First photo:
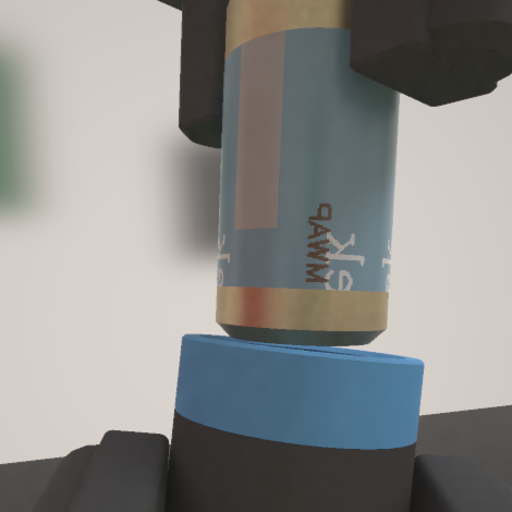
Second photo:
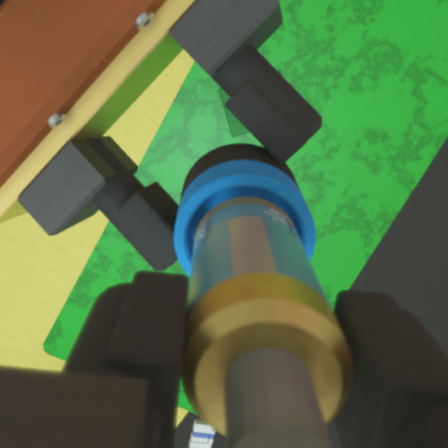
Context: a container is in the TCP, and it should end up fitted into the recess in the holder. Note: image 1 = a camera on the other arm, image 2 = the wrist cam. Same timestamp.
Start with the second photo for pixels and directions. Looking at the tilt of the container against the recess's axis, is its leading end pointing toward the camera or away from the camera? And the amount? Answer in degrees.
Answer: 5° away

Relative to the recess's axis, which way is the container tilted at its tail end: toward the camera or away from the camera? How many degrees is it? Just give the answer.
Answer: 5° toward

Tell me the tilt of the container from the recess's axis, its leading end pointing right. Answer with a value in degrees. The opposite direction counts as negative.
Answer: -1

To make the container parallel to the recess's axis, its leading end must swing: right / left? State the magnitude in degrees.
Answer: 1° right

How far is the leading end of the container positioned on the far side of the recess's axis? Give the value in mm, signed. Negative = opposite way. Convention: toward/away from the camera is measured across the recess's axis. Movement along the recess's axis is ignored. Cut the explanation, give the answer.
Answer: -0.3

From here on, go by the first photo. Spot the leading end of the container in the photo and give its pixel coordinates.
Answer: (298, 338)

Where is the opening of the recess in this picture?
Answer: (299, 345)

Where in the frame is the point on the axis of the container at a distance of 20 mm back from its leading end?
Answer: (305, 190)

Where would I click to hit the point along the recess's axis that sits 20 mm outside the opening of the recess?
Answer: (314, 200)

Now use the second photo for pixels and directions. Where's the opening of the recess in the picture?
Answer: (244, 241)

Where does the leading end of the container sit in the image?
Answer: (245, 242)

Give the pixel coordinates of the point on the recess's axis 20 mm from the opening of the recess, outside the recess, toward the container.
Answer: (250, 294)

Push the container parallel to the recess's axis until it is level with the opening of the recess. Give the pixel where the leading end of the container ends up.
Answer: (244, 240)

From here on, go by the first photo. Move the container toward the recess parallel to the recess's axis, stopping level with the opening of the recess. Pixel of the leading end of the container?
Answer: (297, 345)
